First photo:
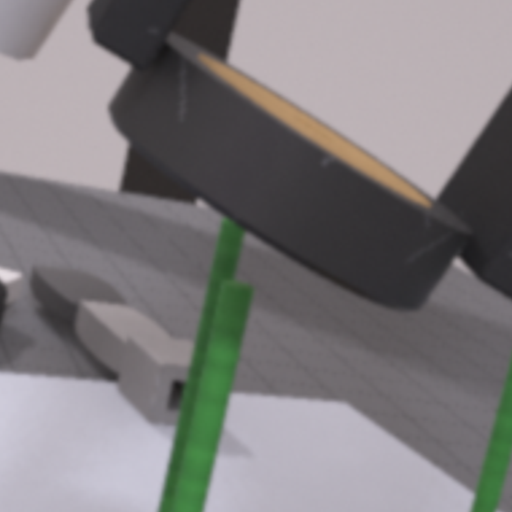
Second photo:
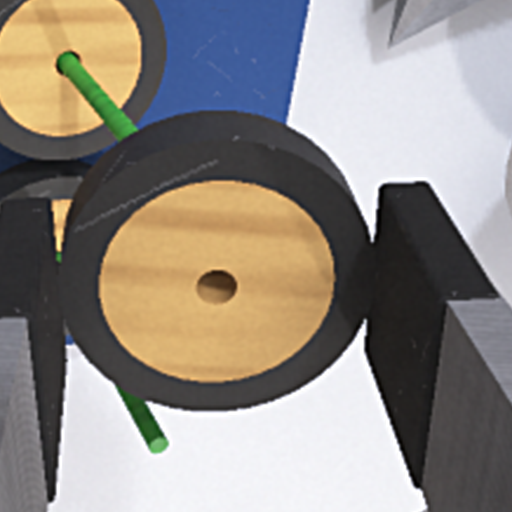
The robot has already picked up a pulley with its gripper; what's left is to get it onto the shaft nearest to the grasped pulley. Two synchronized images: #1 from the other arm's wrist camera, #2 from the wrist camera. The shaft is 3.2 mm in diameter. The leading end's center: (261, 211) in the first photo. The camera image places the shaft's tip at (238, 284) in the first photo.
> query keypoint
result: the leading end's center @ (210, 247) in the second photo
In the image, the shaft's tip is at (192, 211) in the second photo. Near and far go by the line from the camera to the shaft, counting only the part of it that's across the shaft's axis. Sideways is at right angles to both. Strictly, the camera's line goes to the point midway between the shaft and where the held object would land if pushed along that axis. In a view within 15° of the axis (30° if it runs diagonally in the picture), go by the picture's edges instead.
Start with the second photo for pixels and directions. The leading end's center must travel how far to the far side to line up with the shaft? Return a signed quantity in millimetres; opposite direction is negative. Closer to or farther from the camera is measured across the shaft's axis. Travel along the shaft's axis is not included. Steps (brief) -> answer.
The second photo: leading end at (210, 247), shaft at (192, 211)
The first photo: leading end at (261, 211), shaft at (238, 284)
Let g be the gap along the axis, d the offset away from the second photo's camera, and s the offset to the right in the second photo
s ≈ -1.1 mm
In the second photo it looks 4.7 mm out along the axis: 0.61 g + 0.79 d + 0.01 s = 4.7
In the first photo it looks 7.4 mm out along the axis: 0.98 g + 0.14 d - 0.13 s = 7.4
Solving: g = 7.4 mm, d = 0.3 mm
Final answer: -0.3
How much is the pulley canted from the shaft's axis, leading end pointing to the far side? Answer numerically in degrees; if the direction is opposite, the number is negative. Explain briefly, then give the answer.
Leading end at (210, 247)
10 mm back along its center line: (217, 290)
If it were straight, that would be at (246, 291)
The difference has a component of 15.6 px to the near side
At about 6.51 px/mm, that's 15.6 / 6.51 = 2.4 mm
Its rear end leans asin(2.4 / 10) = 14° that way, so its leading end points to the far side
Final answer: 14
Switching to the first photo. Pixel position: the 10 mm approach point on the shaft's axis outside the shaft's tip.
(261, 184)
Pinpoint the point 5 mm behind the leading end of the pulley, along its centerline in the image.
(290, 167)
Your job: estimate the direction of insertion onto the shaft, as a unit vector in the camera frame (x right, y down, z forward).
[-0.21, 0.96, 0.21]
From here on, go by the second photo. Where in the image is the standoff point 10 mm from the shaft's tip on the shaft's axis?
(225, 251)
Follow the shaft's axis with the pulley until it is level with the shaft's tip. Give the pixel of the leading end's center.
(186, 218)
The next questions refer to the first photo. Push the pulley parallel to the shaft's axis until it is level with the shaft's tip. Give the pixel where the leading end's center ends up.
(245, 284)
